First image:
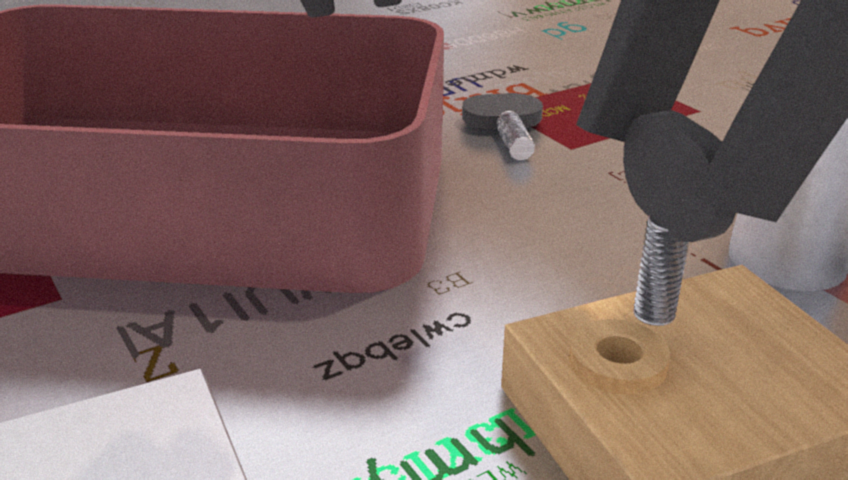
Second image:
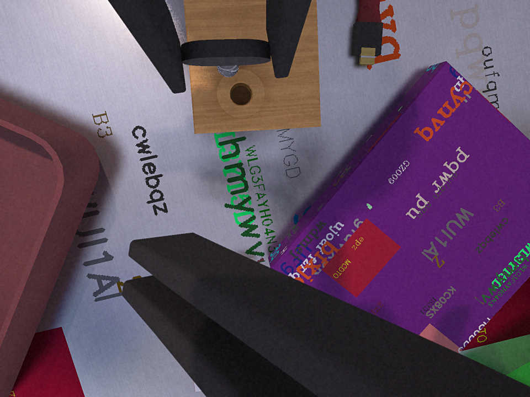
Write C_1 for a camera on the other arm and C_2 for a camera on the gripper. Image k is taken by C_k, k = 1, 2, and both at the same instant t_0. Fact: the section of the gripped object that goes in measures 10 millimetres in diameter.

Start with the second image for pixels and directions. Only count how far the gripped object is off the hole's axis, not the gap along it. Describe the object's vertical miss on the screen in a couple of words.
Too far up

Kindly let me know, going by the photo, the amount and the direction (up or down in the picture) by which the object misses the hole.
Up, 12.1 mm

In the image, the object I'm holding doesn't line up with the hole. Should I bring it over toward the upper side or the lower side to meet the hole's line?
lower

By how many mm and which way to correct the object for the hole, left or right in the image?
5.7 mm right

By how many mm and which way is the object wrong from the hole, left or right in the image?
5.7 mm left
